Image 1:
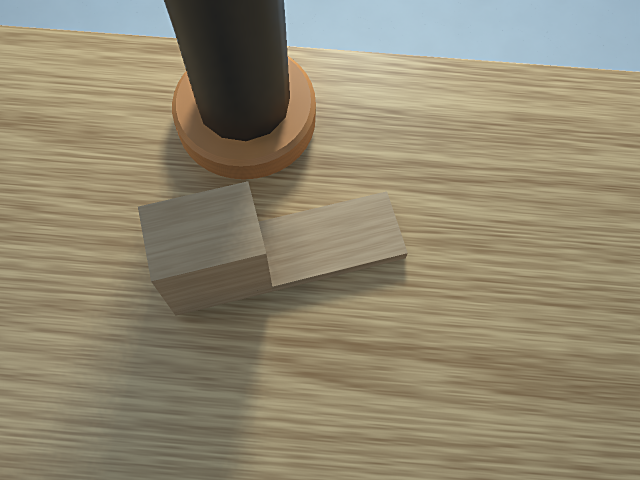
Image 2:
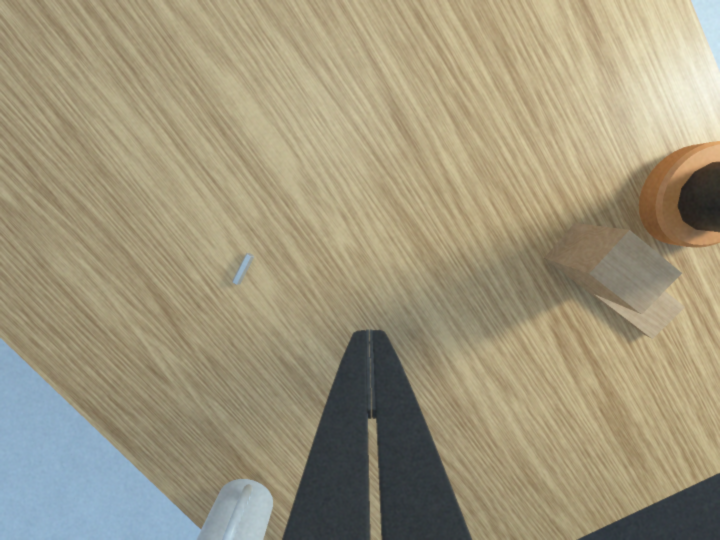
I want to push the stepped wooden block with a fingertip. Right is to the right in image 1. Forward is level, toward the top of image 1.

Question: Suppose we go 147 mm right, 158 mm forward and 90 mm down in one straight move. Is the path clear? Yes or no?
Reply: Yes
